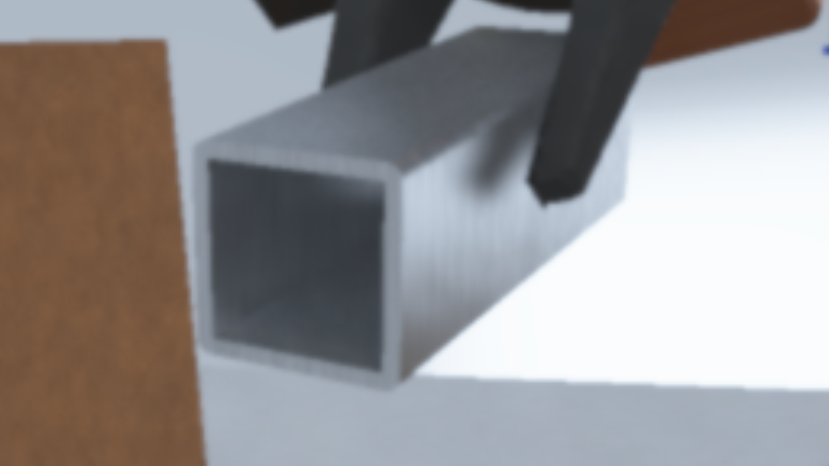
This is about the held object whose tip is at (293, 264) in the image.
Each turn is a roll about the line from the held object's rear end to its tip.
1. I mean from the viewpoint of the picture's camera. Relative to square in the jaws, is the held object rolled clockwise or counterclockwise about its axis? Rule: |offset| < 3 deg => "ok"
Clockwise
